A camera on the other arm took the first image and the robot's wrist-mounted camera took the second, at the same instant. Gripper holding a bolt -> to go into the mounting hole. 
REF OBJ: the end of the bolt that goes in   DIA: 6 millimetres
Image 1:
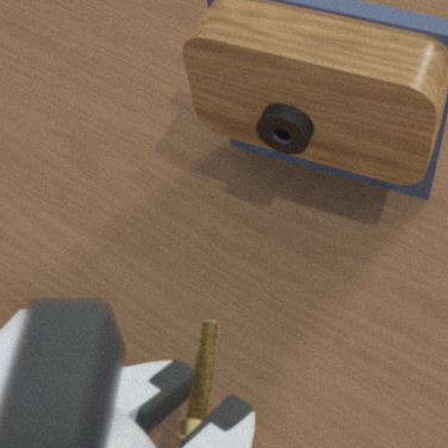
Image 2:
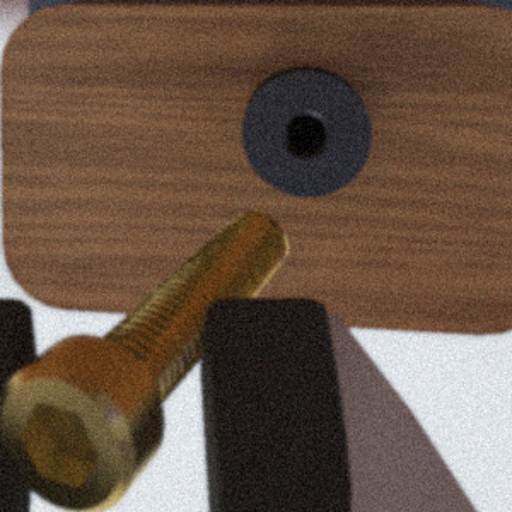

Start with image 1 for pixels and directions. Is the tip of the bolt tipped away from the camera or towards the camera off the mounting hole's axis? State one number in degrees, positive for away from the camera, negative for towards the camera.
10
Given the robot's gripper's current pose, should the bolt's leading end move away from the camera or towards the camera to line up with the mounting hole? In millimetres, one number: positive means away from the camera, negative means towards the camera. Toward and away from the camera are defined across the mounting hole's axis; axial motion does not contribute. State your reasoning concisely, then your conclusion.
Tip at (211, 324), mounting hole at (281, 136)
Gap along the axis ≈ 75.4 mm
Pushed straight in, it lands at (295, 145)
Its miss has a component of 2.6 px away from the camera
Scale that way ≈ 1.5 px/mm
Offset = 2.6 / 1.5 = 1.7 mm
Final answer: -1.7
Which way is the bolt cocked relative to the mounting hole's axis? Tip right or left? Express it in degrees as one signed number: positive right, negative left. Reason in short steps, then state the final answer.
Tip at (211, 324)
30 mm back along its center line: (195, 422)
If it were straight, that would be at (166, 418)
The difference has a component of 26.8 px right
At about 3.51 px/mm, that's 26.8 / 3.51 = 7.6 mm
Its rear end leans asin(7.6 / 30) = 15° that way, so its tip points left
Final answer: -15
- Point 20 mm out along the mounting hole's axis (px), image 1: (261, 176)
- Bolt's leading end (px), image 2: (258, 241)
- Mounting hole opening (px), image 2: (306, 134)
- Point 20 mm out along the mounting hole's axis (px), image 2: (307, 158)
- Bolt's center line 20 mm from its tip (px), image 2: (167, 333)
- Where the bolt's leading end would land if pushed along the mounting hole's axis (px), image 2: (274, 112)
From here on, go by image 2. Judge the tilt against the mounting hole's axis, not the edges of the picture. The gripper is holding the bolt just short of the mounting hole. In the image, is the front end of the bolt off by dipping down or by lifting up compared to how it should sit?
up
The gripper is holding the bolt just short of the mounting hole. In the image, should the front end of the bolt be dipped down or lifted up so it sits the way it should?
down
